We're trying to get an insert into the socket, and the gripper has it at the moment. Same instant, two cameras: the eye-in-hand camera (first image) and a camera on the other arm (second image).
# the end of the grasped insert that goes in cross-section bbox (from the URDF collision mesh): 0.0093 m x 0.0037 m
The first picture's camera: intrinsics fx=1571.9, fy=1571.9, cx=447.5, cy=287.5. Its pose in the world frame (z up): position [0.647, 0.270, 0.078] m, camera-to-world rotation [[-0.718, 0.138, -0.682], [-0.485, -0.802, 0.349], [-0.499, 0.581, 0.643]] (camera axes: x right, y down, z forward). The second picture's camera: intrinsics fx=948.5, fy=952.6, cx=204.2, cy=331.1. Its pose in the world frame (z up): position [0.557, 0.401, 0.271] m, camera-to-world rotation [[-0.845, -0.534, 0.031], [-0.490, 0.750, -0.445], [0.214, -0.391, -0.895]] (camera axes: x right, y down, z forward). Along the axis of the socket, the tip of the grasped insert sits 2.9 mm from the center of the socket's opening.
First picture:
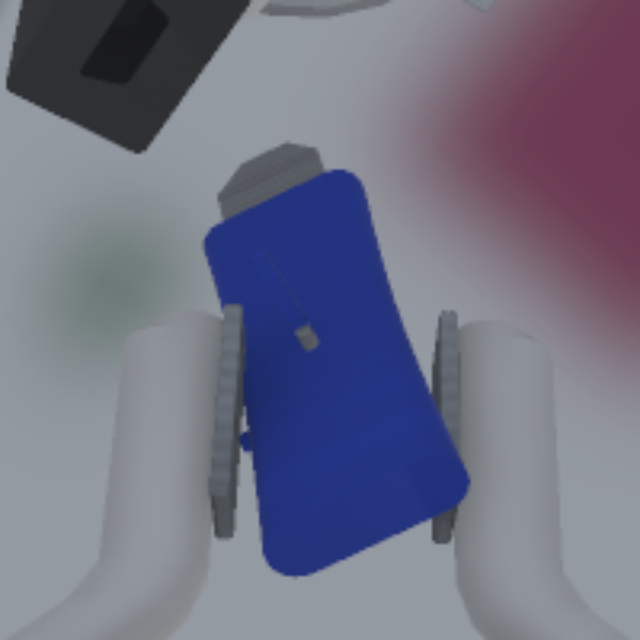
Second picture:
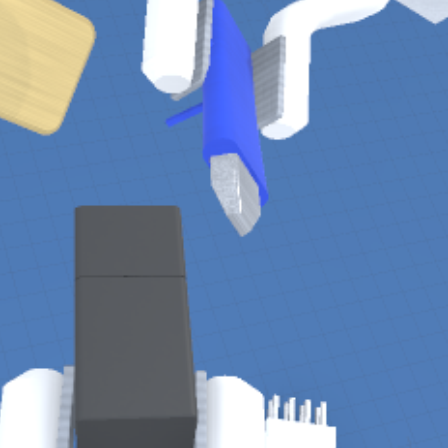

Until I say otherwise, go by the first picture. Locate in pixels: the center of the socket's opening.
[127, 42]

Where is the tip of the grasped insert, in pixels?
[268, 161]

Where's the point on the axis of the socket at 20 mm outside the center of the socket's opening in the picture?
[114, 184]

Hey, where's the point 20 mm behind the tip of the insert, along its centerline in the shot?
[305, 294]

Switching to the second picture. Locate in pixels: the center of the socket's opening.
[126, 253]

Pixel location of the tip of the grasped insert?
[240, 223]

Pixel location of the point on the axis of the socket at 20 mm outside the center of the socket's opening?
[121, 141]

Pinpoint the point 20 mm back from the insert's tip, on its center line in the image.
[232, 129]

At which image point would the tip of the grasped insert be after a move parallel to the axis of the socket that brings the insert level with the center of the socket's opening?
[242, 240]

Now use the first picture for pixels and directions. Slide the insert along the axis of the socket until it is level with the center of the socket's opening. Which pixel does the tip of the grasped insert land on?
[267, 142]

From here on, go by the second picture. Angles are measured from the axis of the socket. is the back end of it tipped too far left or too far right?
right

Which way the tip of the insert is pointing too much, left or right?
It points too much to the left.

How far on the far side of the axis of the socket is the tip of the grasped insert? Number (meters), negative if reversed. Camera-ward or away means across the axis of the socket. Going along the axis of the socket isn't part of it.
-0.0005

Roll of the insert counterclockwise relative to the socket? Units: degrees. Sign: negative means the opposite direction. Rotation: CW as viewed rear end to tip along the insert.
-32

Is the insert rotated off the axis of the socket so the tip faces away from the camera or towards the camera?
towards

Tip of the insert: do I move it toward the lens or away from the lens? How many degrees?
Away from the lens, 8°

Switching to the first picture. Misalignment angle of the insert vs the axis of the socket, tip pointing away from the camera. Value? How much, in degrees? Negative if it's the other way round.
5

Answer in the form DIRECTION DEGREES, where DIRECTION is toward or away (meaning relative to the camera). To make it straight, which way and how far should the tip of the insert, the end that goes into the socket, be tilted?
toward 5
